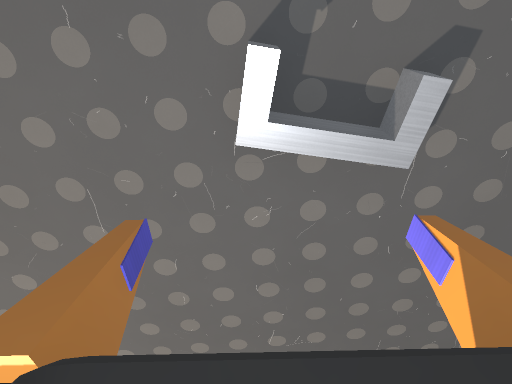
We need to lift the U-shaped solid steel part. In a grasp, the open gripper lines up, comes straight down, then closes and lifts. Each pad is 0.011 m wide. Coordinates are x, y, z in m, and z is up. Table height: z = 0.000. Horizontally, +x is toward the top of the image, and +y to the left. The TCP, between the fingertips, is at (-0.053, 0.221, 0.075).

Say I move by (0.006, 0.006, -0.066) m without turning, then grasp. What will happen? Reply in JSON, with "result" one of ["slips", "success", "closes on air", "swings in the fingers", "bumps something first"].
{"result": "bumps something first"}

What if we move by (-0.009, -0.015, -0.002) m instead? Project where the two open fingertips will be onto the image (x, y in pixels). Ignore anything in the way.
(194, 244) and (439, 240)

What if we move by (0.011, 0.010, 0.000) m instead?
(112, 204) and (389, 200)
